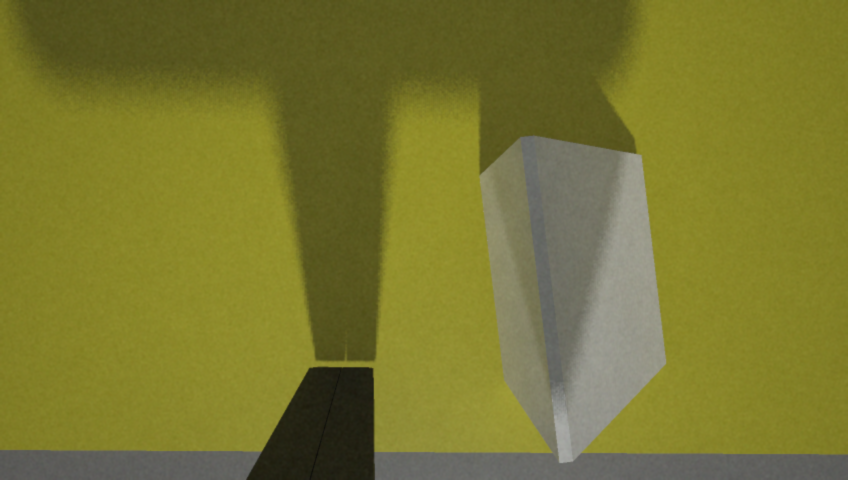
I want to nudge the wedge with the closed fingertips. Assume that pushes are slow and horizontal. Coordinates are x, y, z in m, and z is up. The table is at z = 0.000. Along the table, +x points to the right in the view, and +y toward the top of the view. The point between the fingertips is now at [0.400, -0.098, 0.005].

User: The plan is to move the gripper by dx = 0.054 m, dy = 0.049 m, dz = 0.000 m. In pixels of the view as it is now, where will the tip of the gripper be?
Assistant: [585, 155]

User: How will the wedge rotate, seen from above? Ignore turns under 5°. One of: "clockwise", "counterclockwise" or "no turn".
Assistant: clockwise

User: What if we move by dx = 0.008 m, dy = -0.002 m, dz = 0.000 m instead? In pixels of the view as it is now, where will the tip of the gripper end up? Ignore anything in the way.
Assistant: [378, 387]
